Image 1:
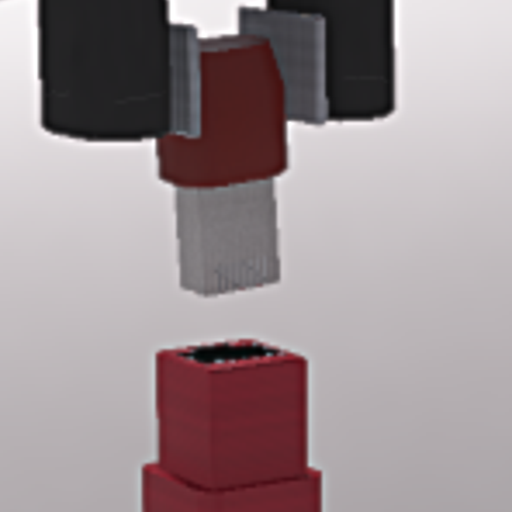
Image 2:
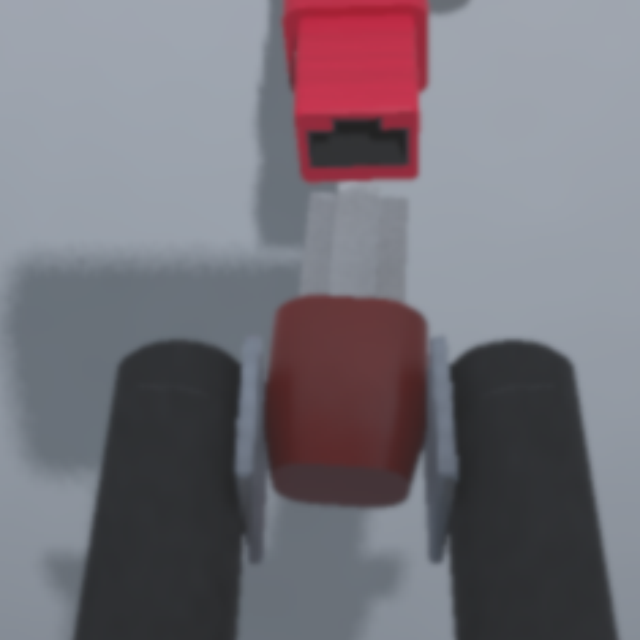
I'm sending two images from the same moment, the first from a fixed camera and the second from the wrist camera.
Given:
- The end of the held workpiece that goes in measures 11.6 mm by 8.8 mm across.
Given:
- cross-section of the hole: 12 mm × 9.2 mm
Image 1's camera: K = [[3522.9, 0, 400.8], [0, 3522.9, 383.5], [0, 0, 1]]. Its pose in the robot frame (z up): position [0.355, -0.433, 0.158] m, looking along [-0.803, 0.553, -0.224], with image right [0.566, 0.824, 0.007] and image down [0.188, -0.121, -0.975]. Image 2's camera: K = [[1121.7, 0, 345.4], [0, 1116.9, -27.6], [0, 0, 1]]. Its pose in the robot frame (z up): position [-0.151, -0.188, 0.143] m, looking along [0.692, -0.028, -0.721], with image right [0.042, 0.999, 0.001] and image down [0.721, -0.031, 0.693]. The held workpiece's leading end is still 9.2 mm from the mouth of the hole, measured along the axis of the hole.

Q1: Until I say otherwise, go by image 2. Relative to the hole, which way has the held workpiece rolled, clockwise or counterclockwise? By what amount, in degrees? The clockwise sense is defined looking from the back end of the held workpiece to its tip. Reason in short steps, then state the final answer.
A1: Across its tip, its midline runs from (311, 206) to (407, 212)
Matched to the hole, that would run from (311, 207) to (407, 210)
So it's rolled about 2° clockwise
Final answer: Clockwise, 2°
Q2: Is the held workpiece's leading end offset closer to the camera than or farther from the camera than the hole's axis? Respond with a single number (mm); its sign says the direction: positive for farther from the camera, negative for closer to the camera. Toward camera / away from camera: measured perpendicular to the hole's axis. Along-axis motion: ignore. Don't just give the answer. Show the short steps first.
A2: Image 2: tip at (359, 209), hole at (358, 148)
Image 1: tip at (230, 286), hole at (231, 354)
Let g be the gap along the axis, d the offset away from image 2's camera, and s the offset to the right in image 2
s ≈ 0.0 mm
In image 2 it looks 7.3 mm out along the axis: 0.8 g + 0.61 d = 7.3
In image 1 it looks 9.0 mm out along the axis: 0.98 g - 0.19 d + 0.11 s = 9.0
Solving: g = 9.2 mm, d = -0.1 mm
Final answer: -0.1
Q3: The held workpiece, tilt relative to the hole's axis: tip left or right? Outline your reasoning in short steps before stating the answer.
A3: Tip at (359, 209)
30 mm back along its center line: (341, 459)
If it were straight, that would be at (362, 459)
The difference has a component of 20.4 px left
At about 9.9 px/mm, that's 20.4 / 9.9 = 2.1 mm
Its back end leans asin(2.1 / 30) = 4° that way, so its tip points right
Final answer: Right
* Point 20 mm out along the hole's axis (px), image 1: (230, 206)
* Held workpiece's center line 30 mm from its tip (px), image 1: (216, 63)
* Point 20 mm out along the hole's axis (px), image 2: (360, 289)
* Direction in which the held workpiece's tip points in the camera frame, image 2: [0.07, -0.70, 0.72]
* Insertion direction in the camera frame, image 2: [0.00, -0.69, 0.72]
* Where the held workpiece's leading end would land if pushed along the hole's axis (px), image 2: (358, 147)
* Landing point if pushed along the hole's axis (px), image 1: (231, 353)
